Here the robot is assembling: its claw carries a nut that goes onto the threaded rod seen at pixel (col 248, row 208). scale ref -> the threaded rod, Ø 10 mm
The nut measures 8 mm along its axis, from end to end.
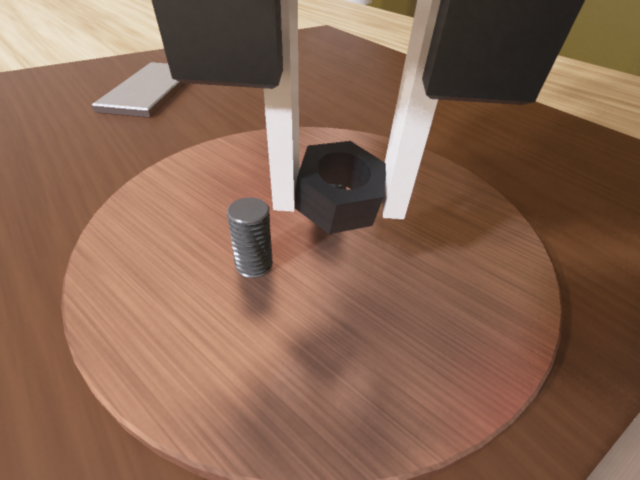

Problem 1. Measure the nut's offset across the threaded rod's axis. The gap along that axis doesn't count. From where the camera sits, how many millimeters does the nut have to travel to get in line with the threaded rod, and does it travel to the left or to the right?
19 mm, to the left

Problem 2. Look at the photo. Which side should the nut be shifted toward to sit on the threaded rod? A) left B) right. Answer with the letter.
A

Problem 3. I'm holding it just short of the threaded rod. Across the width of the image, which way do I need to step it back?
To the left.

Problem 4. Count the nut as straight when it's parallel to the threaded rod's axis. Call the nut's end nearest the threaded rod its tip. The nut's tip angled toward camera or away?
away

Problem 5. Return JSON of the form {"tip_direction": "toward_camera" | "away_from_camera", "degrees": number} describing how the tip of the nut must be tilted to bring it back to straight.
{"tip_direction": "toward_camera", "degrees": 10}

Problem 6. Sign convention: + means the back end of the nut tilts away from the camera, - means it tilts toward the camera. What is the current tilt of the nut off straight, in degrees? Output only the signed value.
-10

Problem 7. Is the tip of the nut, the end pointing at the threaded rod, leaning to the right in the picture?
No

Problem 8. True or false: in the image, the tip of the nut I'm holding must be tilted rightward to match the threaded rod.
True

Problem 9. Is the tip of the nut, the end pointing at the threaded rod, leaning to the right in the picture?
No

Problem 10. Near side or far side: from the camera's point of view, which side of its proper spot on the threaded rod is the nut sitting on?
Near side
